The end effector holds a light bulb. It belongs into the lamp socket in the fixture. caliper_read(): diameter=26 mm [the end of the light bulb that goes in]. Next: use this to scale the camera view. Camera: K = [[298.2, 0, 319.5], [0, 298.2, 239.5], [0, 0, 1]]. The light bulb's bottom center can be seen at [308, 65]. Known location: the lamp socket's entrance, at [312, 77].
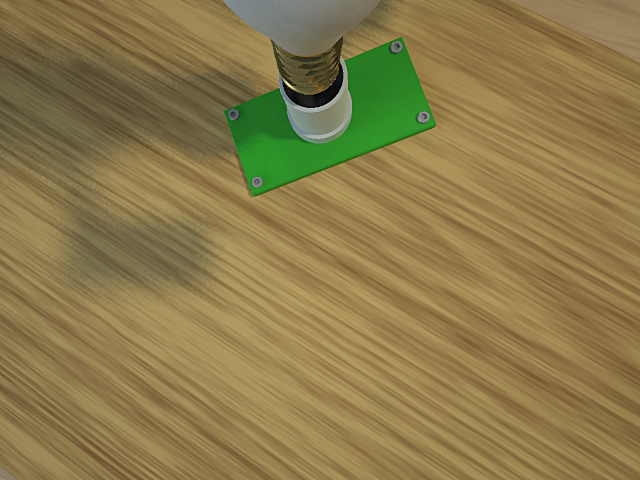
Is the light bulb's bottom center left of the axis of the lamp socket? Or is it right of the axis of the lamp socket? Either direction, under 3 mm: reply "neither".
neither
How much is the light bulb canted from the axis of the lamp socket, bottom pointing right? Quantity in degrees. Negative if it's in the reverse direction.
-6
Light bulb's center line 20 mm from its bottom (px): [306, 30]
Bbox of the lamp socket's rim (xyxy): [282, 46, 343, 108]
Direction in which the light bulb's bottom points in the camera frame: [0.00, 0.03, 1.00]
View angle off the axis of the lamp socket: 31°
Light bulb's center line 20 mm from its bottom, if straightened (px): [300, 30]
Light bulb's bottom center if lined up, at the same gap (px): [309, 65]
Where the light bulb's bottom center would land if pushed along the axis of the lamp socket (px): [311, 77]
